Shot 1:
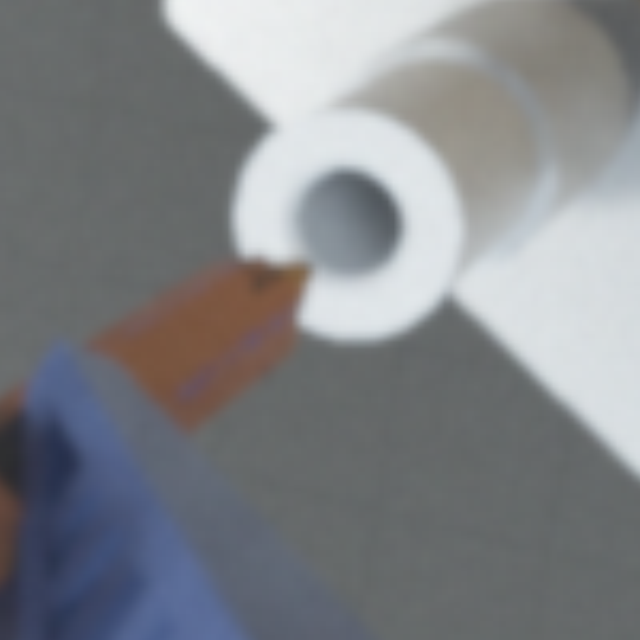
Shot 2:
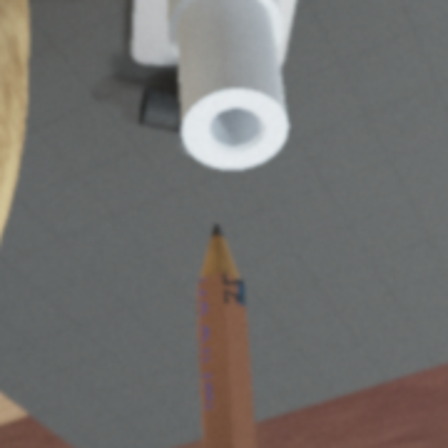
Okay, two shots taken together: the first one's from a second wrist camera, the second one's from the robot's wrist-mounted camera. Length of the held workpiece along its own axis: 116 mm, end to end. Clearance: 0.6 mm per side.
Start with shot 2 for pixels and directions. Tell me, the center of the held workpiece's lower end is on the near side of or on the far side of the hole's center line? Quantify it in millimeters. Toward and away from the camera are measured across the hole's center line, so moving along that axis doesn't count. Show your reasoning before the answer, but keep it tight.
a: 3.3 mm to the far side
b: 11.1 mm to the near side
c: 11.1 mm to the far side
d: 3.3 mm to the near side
Shot 2: leading end at (216, 225), hole at (235, 130)
Shot 1: leading end at (309, 266), hole at (346, 225)
Let g be the gap along the axis, d the offset away from shot 2's camera, and s the offset to the right in shot 2
s ≈ -5.5 mm
In shot 2 it looks 17.4 mm out along the axis: 0.69 g + 0.72 d + 0.01 s = 17.4
In shot 1 it looks 1.1 mm across the axis (down is positive): -0.93 d + 0.36 s = 1.1
Solving: g = 28.8 mm, d = -3.3 mm
Answer: d
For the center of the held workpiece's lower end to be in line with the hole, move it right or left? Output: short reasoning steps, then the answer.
Leading end at (216, 225), hole at (235, 130)
Gap along the axis ≈ 28.6 mm
Pushed straight in, it lands at (208, 121)
Its miss has a component of 25.9 px left
Scale that way ≈ 4.71 px/mm
Offset = 25.9 / 4.71 = 5.5 mm
Answer: Right
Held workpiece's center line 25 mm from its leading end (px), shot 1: (212, 335)
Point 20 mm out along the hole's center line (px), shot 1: (279, 272)
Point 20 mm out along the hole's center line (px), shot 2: (241, 201)
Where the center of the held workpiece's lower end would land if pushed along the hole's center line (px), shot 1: (403, 197)
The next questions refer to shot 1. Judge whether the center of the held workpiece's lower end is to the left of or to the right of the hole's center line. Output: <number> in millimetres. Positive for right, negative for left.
5.5
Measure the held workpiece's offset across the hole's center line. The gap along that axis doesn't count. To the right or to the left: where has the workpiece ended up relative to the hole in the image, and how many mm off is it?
To the right, 5.5 mm
